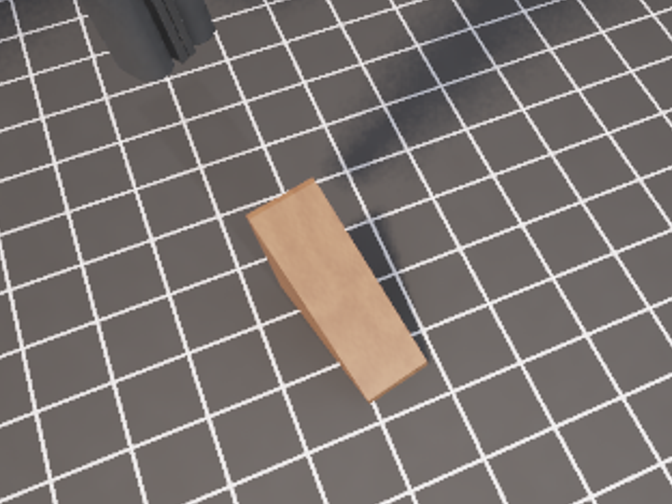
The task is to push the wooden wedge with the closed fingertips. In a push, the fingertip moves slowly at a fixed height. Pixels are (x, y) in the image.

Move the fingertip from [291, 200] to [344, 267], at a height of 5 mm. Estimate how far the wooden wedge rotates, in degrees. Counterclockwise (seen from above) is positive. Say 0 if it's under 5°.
-9
